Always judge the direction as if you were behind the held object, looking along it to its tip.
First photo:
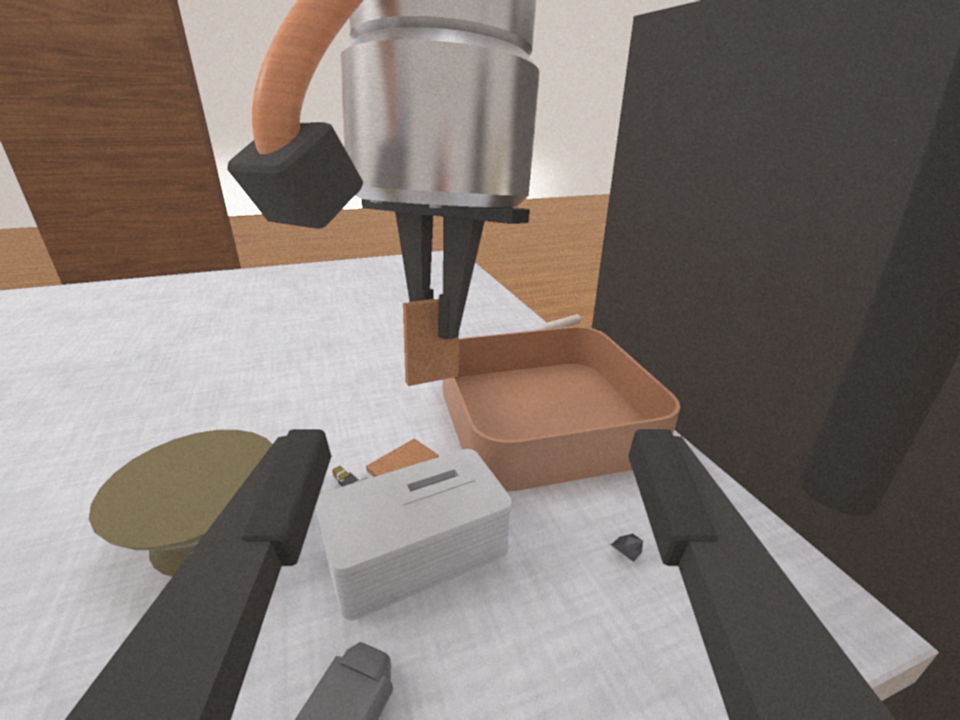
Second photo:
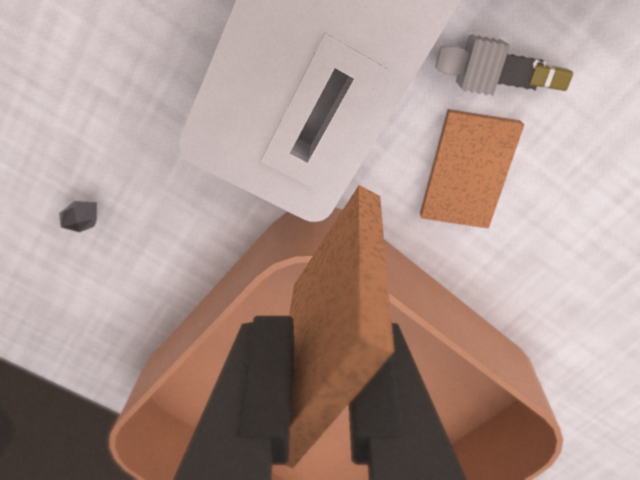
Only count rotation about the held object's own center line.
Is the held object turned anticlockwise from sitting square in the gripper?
No
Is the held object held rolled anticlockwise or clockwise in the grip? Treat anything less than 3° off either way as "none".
Clockwise
